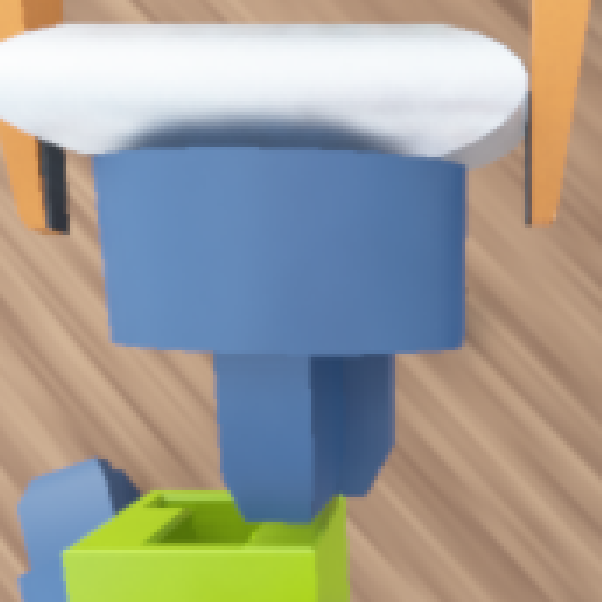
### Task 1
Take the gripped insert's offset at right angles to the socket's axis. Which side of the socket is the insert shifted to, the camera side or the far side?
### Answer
The camera side, 4.8 mm.

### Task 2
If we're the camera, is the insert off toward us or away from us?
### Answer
toward us

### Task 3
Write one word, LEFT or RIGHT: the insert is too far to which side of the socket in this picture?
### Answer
RIGHT

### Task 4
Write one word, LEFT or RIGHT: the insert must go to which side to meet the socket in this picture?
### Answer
LEFT

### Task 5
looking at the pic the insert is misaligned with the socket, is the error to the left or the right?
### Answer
to the right
